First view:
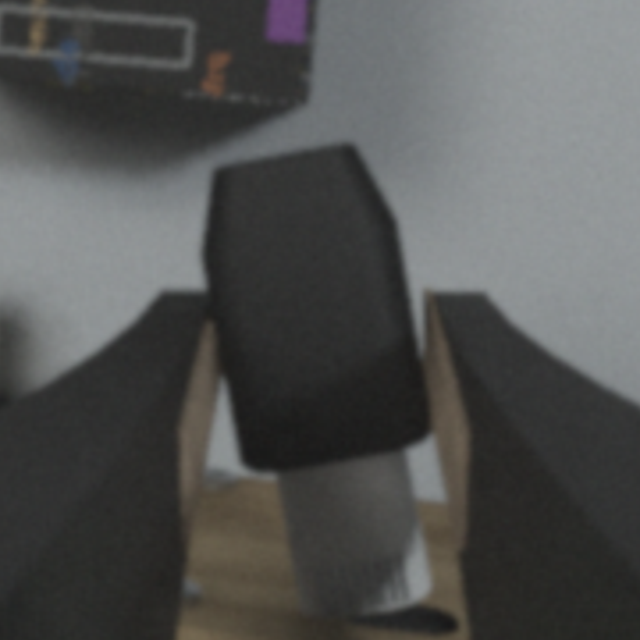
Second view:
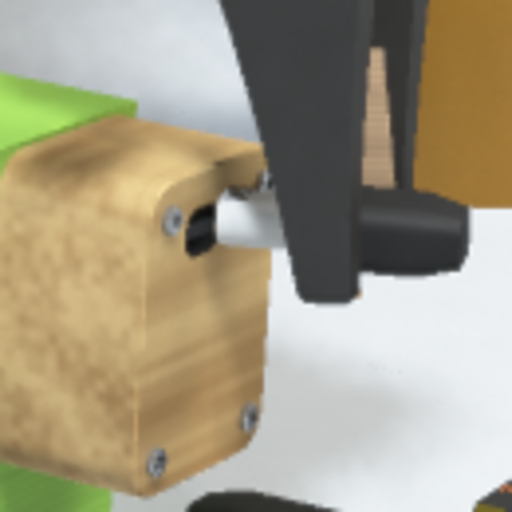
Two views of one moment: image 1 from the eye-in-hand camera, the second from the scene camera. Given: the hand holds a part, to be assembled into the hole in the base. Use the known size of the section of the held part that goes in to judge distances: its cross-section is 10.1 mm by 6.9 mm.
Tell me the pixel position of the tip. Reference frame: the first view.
(366, 598)
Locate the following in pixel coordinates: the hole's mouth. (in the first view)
(394, 615)
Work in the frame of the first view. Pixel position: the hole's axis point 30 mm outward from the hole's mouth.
(444, 232)
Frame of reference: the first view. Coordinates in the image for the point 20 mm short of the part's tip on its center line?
(318, 343)
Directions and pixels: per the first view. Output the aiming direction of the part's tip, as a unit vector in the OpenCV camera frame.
[0.18, 0.98, 0.07]
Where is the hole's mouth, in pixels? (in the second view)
(203, 229)
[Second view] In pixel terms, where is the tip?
(222, 215)
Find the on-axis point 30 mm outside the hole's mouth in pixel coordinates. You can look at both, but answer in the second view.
(394, 272)
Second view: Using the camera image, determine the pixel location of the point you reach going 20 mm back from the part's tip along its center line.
(362, 229)
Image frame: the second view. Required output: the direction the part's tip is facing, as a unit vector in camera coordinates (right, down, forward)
[-0.96, -0.06, 0.27]
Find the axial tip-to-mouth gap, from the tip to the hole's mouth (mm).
2
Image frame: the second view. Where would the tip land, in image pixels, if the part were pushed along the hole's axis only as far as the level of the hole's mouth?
(211, 213)
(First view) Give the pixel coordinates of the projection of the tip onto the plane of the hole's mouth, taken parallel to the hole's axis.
(363, 619)
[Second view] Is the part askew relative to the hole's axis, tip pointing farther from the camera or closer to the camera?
Closer
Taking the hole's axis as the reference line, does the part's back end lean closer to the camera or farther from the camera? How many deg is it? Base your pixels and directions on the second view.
16.4 degrees farther
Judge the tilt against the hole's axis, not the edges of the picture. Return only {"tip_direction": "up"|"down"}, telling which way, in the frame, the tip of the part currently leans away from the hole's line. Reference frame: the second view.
{"tip_direction": "down"}
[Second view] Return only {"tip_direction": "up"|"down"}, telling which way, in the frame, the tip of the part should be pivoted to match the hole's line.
{"tip_direction": "up"}
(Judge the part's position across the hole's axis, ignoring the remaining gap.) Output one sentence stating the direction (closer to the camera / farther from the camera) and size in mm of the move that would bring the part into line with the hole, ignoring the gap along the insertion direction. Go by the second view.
Move it 2 mm closer to the camera.
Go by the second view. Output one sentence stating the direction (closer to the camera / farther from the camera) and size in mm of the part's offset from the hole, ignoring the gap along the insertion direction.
The part is 2 mm farther from the camera.
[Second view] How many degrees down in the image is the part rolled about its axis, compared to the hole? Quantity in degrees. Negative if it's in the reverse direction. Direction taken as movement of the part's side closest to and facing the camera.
+2.3
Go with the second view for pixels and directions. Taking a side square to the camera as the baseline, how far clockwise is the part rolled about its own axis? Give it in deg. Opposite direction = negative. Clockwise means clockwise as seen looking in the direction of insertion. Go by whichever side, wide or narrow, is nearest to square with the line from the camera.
-17.1
